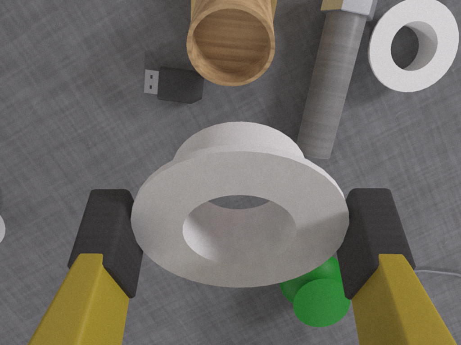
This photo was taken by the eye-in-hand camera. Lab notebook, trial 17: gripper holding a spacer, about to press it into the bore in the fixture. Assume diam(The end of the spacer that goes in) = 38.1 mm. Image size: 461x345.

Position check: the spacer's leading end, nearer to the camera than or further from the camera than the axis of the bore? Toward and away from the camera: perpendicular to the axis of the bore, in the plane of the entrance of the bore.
Nearer

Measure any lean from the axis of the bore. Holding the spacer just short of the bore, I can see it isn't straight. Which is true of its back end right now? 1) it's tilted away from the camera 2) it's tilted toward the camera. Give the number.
2

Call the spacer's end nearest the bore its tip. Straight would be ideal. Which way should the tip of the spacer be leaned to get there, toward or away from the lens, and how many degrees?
Toward the lens, 6°
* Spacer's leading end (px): (238, 177)
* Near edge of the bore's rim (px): (231, 8)
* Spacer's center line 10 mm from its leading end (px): (239, 204)
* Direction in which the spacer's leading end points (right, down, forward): [0.01, -0.68, 0.73]
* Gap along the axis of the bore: 90 mm
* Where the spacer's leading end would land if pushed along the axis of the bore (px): (241, 27)
